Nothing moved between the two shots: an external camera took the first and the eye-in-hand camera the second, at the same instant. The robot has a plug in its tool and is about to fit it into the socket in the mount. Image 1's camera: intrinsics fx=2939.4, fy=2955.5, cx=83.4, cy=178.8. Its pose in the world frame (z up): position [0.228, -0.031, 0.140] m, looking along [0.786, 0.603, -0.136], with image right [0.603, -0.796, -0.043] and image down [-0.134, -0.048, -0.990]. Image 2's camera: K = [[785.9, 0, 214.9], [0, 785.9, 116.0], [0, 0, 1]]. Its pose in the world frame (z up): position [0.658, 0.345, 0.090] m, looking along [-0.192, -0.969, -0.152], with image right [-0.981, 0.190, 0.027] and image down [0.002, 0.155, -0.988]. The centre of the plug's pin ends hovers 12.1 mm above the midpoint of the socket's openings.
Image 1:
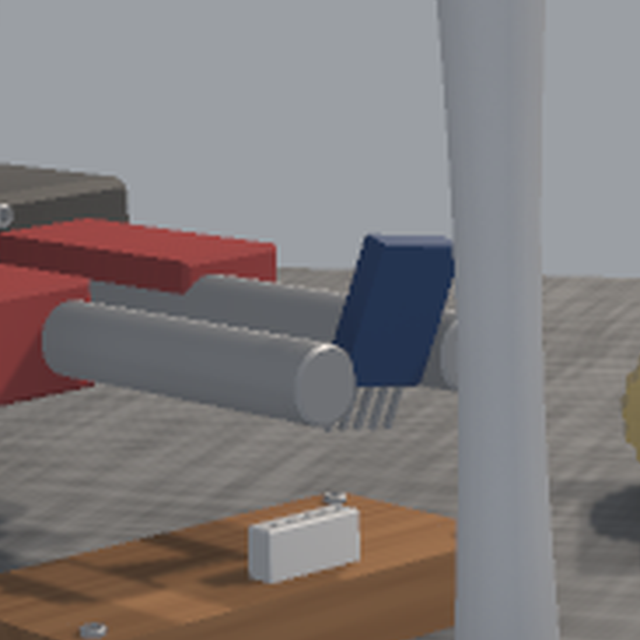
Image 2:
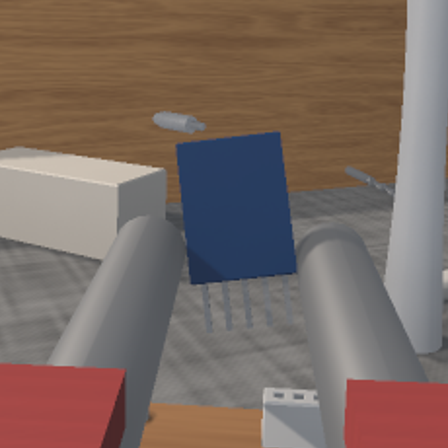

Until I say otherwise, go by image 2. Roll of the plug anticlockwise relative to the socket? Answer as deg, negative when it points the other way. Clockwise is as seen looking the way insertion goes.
2
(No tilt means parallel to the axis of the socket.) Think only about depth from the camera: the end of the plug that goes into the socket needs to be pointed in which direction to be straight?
Away from the camera
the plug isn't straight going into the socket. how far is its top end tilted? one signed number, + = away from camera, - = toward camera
+16°
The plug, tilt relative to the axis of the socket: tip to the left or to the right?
Right
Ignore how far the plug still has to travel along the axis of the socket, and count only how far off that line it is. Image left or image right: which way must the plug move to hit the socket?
Image right
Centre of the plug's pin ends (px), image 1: (356, 429)
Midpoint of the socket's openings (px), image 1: (303, 517)
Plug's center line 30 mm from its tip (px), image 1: (409, 257)
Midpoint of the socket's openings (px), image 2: (319, 397)
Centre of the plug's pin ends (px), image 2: (250, 328)
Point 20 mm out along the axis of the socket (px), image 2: (325, 287)
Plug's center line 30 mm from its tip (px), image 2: (230, 155)
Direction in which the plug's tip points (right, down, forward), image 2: [0.11, 0.98, -0.15]
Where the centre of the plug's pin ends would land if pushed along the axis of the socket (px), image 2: (247, 393)
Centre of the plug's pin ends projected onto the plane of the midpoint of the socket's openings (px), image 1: (359, 502)
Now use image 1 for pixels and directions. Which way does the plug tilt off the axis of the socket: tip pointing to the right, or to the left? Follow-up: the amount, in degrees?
Left, 18°
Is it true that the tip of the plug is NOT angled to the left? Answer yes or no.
no
